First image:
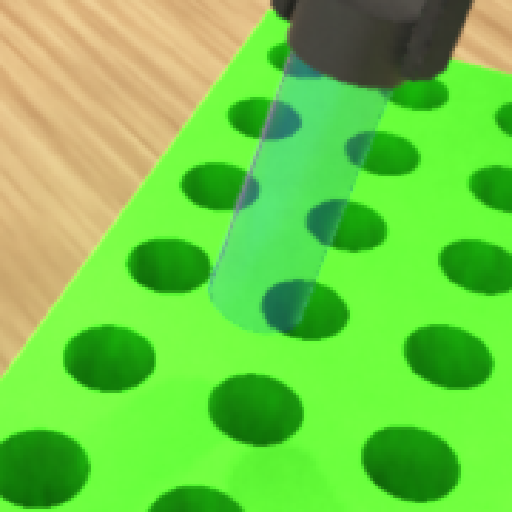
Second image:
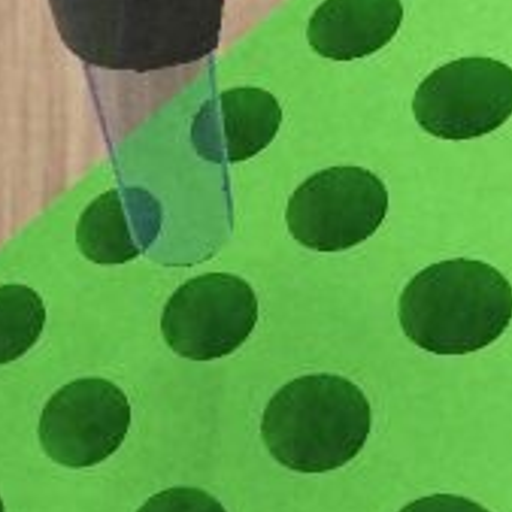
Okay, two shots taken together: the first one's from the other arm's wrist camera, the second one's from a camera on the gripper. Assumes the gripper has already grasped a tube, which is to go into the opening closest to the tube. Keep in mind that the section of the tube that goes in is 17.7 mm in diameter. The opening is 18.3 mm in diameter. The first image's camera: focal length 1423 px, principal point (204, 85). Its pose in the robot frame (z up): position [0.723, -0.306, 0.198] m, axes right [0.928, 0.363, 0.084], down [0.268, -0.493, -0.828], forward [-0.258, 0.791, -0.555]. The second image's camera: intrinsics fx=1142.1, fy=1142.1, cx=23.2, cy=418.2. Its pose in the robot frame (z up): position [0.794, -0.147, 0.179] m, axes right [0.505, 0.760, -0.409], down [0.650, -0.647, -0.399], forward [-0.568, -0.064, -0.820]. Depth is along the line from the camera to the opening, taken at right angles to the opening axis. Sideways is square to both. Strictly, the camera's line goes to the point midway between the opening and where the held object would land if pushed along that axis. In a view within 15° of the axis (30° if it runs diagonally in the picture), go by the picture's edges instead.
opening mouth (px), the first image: (255, 408)
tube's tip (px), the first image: (253, 303)
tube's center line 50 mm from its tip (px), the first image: (339, 74)
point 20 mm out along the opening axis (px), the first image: (267, 330)
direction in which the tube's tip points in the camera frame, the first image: [-0.27, 0.83, 0.49]
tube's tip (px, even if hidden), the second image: (182, 224)
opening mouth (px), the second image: (208, 315)
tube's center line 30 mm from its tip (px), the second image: (160, 117)
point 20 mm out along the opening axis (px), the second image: (175, 259)
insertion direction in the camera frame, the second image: [0.41, 0.40, 0.82]
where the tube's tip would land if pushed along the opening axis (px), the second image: (214, 283)
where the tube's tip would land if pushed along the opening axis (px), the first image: (242, 383)
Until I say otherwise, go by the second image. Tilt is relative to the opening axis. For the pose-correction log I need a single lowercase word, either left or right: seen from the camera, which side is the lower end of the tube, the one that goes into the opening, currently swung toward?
left
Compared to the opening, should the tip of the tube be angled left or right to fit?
Right.
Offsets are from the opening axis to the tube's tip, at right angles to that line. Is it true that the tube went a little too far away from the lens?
Yes
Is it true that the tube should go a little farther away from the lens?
No
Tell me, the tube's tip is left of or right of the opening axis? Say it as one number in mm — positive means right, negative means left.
4
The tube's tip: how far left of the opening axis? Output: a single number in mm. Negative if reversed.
-4
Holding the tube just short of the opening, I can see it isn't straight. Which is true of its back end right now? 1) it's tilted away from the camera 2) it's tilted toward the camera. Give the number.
2
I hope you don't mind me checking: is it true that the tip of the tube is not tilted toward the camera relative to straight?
Yes
